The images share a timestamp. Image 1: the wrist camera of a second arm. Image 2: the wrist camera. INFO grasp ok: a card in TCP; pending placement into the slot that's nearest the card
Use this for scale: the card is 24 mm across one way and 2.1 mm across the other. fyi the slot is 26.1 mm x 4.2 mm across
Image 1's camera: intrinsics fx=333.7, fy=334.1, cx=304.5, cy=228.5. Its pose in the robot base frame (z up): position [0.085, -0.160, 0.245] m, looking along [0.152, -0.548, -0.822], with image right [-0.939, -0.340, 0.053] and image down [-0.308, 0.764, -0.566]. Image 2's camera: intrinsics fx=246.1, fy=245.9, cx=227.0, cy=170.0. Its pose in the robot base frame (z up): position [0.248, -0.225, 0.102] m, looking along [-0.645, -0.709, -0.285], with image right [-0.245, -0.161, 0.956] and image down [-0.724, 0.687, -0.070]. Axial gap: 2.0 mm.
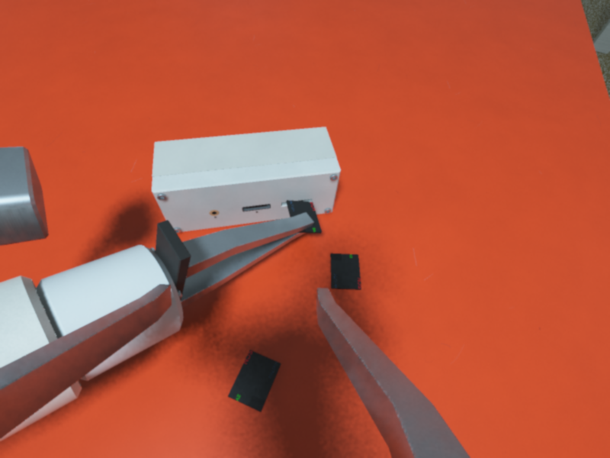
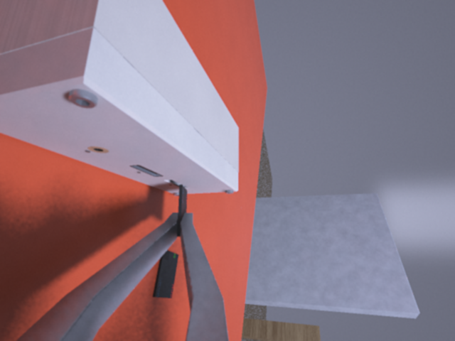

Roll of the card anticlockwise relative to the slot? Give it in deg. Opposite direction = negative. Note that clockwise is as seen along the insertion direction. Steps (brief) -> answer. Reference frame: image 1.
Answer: Across its leading end, its midline runs from x=286, y=200 to x=312, y=202
Matched to the slot, that would run from x=285, y=203 to x=313, y=199
So it's rolled about 19° clockwise
Final answer: -19

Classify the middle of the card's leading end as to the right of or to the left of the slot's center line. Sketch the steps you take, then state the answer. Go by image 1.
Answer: Leading end at x=299, y=201, slot at x=297, y=202
Gap along the axis ≈ 2.0 mm
Pushed straight in, it lands at x=299, y=199
Its miss has a component of 2.6 px to the right
Scale that way ≈ 1.17 px/mm
Offset = 2.6 / 1.17 = 2.2 mm
Final answer: right

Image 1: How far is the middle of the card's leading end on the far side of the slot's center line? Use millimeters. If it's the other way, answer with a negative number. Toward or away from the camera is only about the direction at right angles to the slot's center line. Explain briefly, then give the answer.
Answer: Image 1: leading end at x=299, y=201, slot at x=297, y=202
Image 2: leading end at x=183, y=187, slot at x=178, y=184
Let g be the gap along the axis, d the offset away from image 1's camera, and s the offset to the right in image 1
s ≈ 2.2 mm
In image 1 it looks -0.4 mm out along the axis: 0.79 g + 0.61 d = -0.4
In image 2 it looks 3.9 mm across the axis (right is positive): -0.77 d + 0.64 s = 3.9
Solving: g = 2.0 mm, d = -3.2 mm
Final answer: -3.2

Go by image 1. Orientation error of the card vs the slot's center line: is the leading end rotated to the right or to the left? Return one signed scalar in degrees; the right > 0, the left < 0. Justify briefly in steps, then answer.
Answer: Leading end at x=299, y=201
30 mm back along its center line: x=307, y=230
If it were straight, that would be at x=306, y=230
The difference has a component of 1.2 px to the right
At about 1.25 px/mm, that's 1.2 / 1.25 = 1.0 mm
Its tail end leans asin(1.0 / 30) = 2° that way, so its leading end points to the left
Final answer: -2

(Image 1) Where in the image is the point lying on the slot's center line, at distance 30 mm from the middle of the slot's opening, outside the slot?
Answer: x=303, y=231

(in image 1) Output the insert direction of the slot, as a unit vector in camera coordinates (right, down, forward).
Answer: [-0.20, -0.81, 0.55]

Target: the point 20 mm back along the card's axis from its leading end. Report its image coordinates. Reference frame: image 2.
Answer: x=182, y=217

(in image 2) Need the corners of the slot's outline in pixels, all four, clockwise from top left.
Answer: x=165, y=180, x=171, y=180, x=189, y=188, x=183, y=188

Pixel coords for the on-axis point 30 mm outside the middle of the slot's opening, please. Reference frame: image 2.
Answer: x=175, y=229

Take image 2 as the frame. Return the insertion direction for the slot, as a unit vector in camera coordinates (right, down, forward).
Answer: [0.01, -0.96, 0.27]

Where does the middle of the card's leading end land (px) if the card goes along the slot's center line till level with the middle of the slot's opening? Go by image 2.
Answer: x=183, y=184
